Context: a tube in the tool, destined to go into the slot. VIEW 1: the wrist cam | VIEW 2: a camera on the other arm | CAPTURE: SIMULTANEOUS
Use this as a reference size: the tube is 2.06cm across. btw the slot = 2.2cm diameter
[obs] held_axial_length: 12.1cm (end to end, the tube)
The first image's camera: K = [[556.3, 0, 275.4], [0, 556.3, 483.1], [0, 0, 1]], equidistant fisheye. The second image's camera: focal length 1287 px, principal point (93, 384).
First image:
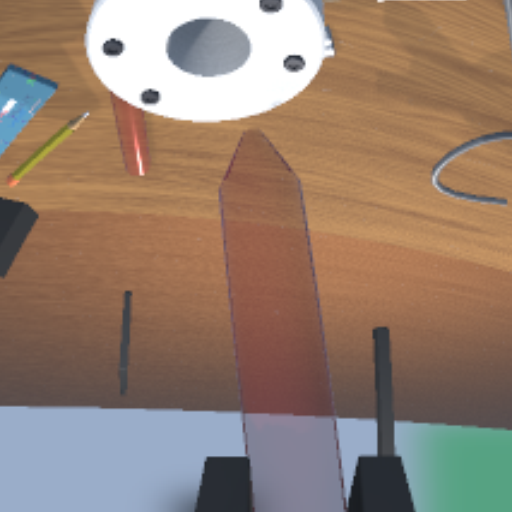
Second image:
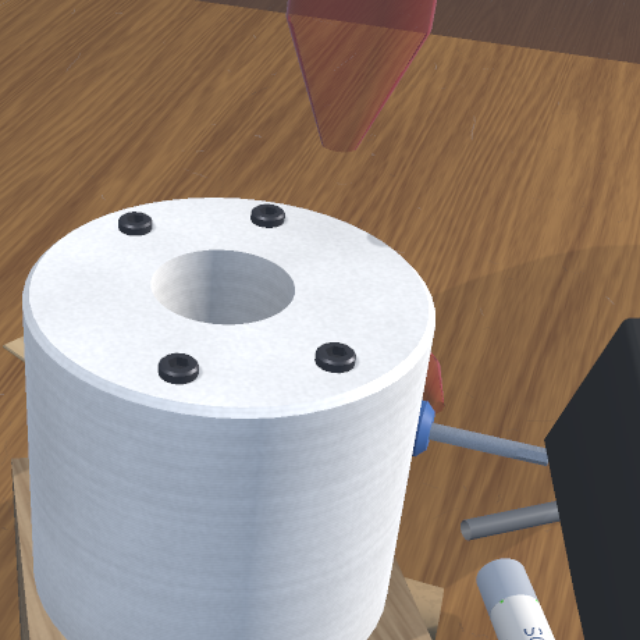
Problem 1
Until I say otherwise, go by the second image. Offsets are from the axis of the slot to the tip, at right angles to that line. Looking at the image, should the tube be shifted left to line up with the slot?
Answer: Yes
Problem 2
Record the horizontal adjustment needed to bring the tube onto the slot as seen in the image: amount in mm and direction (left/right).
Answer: 15.5 mm left
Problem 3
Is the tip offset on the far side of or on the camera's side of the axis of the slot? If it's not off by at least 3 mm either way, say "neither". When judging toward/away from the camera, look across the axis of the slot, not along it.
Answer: Far side
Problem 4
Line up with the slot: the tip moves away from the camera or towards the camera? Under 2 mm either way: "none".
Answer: Towards
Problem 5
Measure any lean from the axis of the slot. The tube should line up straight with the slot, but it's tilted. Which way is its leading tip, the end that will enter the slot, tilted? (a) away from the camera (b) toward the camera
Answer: b
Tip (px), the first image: (252, 134)
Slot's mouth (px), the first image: (208, 48)
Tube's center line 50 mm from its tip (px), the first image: (274, 303)
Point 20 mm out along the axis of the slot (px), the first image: (203, 99)
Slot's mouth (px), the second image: (222, 285)
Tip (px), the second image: (339, 146)
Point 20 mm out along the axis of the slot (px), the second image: (230, 166)
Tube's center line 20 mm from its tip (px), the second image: (359, 10)
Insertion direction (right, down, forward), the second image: [0.00, 0.81, 0.58]
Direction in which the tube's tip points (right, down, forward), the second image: [-0.05, 0.87, 0.50]
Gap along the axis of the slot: 19.0 mm
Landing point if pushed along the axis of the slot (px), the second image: (326, 257)
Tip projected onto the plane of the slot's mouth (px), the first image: (253, 86)
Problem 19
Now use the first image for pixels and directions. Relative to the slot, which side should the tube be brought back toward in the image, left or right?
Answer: Left
